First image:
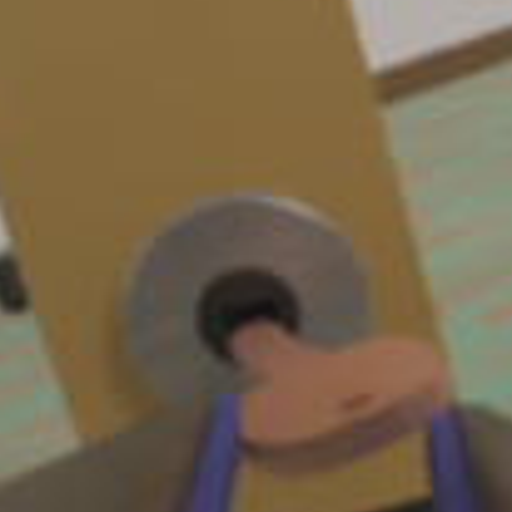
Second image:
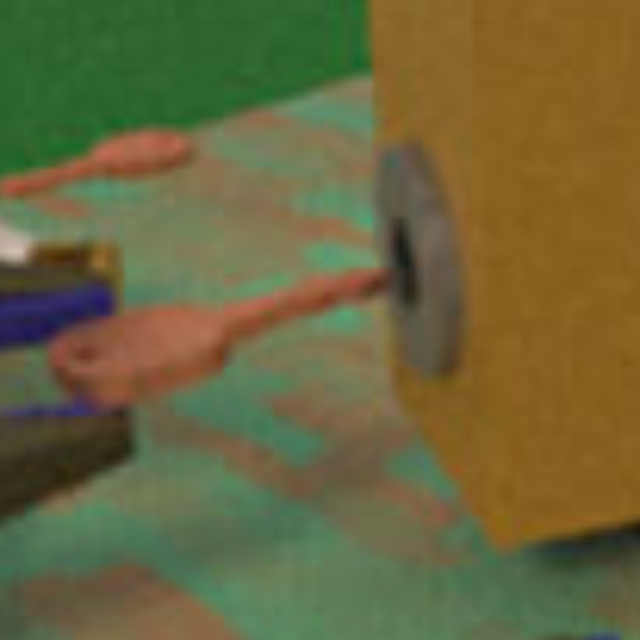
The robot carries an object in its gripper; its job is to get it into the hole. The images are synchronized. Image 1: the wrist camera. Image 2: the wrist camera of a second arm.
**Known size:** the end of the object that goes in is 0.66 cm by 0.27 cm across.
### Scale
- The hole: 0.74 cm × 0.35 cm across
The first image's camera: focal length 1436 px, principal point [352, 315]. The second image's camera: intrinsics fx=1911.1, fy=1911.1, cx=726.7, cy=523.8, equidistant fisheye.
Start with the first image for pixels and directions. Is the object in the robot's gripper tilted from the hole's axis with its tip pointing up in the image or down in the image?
Down
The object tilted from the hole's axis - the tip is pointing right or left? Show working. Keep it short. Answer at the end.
Tip at [252, 335]
30 mm back along its center line: [328, 394]
If it were straight, that would be at [258, 414]
The difference has a component of 70.8 px right
At about 10.15 px/mm, that's 70.8 / 10.15 = 7.0 mm
Its back end leans asin(7.0 / 30) = 13° that way, so its tip points left
Answer: Left
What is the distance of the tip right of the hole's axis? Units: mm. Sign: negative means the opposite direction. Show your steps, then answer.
Tip at [252, 335], hole at [248, 317]
Gap along the axis ≈ 2.4 mm
Pushed straight in, it lands at [251, 330]
Its miss has a component of 3.3 px right
Scale that way ≈ 8.37 px/mm
Offset = 3.3 / 8.37 = 0.4 mm
Answer: 0.4
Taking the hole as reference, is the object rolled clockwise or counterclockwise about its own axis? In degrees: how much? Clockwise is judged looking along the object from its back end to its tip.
5° counterclockwise
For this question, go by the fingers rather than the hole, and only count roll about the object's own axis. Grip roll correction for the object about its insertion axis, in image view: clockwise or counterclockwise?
clockwise
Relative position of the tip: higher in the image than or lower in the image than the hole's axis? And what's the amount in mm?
1.6 mm lower
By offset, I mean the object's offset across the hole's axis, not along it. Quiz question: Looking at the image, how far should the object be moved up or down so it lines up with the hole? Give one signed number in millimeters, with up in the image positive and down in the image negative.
+1.6 mm
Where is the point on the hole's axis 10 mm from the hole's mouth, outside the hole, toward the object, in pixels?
[249, 339]
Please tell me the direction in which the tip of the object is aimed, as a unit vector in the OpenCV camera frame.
[-0.32, -0.18, 0.93]
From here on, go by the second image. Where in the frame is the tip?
[387, 277]
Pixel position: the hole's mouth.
[404, 262]
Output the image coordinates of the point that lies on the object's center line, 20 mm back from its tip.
[243, 320]
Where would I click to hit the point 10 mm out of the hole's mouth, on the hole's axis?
[327, 275]
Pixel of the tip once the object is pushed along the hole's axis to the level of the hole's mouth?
[405, 274]
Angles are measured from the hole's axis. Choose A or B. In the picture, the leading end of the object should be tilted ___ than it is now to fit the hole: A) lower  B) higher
A
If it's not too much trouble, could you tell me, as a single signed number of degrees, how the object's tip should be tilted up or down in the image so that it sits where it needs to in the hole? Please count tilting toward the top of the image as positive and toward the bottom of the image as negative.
-6°
